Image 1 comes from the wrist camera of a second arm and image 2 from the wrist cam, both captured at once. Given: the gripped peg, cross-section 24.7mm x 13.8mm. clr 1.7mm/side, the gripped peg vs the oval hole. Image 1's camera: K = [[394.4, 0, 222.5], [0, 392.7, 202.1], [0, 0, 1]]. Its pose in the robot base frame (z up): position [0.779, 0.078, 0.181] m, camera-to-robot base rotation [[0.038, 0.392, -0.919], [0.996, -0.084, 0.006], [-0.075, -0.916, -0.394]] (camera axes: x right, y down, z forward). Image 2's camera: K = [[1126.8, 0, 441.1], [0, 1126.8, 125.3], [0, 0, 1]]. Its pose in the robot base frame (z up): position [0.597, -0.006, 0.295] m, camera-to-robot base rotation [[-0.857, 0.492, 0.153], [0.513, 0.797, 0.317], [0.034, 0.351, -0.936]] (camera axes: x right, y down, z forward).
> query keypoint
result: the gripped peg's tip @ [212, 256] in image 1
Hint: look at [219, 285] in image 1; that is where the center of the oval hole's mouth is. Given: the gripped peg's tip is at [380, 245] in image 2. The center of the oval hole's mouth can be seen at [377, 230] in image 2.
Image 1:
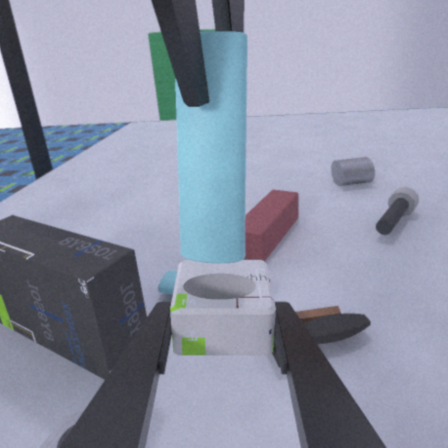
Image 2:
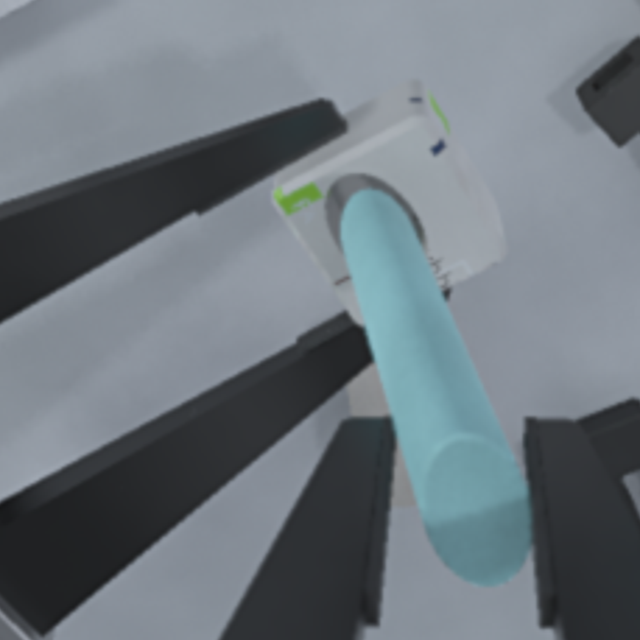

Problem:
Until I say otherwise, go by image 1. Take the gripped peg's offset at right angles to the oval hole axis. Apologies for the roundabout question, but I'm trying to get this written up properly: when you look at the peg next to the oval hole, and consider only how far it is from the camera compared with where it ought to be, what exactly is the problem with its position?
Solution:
It's too far from the camera
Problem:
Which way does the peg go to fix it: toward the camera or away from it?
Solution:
Toward the camera, 2 mm.
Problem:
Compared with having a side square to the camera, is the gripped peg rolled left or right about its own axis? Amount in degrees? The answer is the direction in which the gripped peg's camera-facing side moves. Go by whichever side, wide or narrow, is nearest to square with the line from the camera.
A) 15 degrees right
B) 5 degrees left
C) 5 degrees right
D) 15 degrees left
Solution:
D
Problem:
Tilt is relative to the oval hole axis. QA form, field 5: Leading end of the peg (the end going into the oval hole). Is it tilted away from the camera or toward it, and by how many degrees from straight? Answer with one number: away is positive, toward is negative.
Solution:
-9°
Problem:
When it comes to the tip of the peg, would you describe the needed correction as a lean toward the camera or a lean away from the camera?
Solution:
Away
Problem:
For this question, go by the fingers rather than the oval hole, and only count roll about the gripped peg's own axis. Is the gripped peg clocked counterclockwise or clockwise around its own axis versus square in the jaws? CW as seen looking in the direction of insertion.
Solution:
Counterclockwise
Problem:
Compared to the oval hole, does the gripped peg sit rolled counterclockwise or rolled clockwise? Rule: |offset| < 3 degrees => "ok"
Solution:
Clockwise
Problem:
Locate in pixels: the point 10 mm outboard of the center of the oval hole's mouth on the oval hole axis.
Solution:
[219, 263]
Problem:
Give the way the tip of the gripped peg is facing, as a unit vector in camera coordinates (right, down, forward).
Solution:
[0.00, 0.97, 0.25]
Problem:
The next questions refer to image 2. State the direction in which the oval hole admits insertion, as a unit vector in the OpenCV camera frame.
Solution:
[-0.07, -0.41, 0.91]
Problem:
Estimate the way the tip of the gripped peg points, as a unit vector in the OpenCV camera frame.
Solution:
[-0.21, -0.33, 0.92]
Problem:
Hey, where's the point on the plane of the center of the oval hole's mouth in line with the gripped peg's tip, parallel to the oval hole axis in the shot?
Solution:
[379, 215]
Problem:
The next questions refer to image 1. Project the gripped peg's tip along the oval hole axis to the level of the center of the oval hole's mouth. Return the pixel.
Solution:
[212, 282]
